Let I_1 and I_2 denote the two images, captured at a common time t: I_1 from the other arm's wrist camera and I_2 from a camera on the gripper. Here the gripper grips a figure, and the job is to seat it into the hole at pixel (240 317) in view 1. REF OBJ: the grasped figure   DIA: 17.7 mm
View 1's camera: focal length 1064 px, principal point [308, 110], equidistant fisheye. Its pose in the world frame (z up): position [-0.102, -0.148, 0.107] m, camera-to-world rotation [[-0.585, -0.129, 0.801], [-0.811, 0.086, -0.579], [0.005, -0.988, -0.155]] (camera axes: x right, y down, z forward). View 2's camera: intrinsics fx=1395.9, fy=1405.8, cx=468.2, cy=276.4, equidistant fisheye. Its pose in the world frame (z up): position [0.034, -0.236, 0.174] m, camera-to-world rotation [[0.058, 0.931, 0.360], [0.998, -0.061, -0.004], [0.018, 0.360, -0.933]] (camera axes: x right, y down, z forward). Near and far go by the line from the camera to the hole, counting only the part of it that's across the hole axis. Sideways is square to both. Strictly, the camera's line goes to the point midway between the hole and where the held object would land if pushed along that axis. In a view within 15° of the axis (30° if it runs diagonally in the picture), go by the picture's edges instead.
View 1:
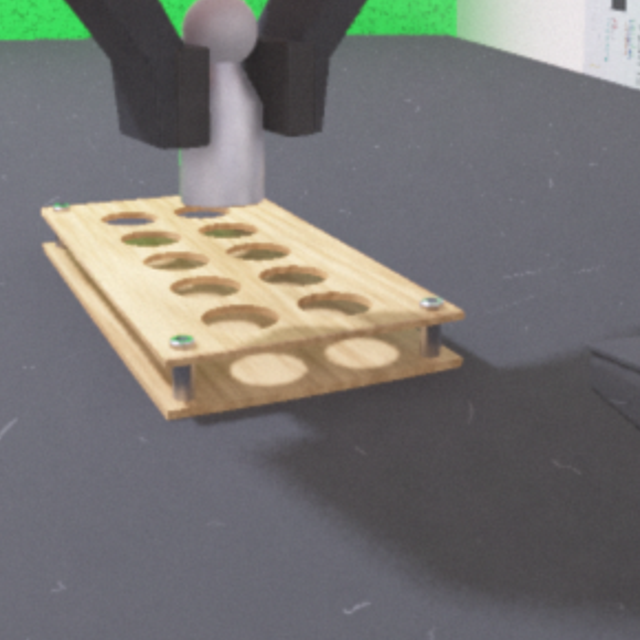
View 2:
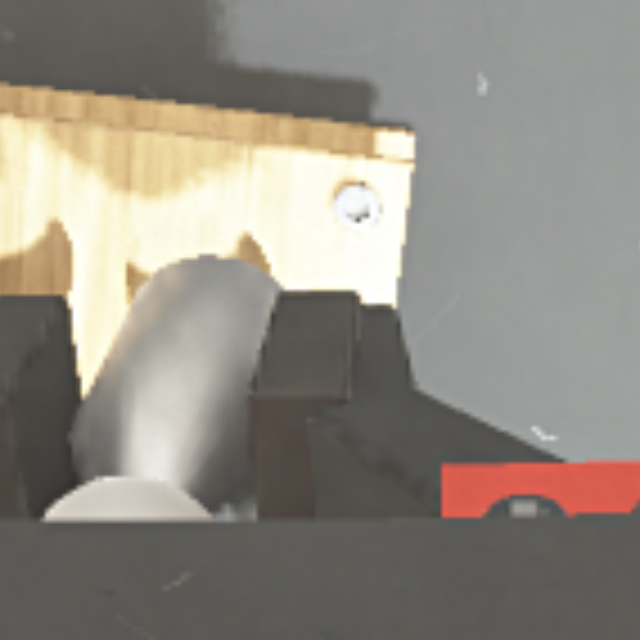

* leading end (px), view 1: [222, 203]
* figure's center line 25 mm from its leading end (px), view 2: [161, 492]
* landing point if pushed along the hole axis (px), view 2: [255, 234]
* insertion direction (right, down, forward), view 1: [-0.01, 0.99, 0.16]
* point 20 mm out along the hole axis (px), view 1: [239, 232]
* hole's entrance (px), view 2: [196, 283]
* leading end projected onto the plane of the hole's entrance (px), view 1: [224, 331]
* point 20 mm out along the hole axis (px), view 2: [165, 354]

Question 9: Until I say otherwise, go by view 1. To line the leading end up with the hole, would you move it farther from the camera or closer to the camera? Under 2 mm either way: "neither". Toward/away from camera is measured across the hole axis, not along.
farther

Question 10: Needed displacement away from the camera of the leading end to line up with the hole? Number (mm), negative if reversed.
8.6

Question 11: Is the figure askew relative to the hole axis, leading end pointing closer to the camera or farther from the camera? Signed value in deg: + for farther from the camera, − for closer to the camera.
-7
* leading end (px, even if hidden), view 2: [218, 336]
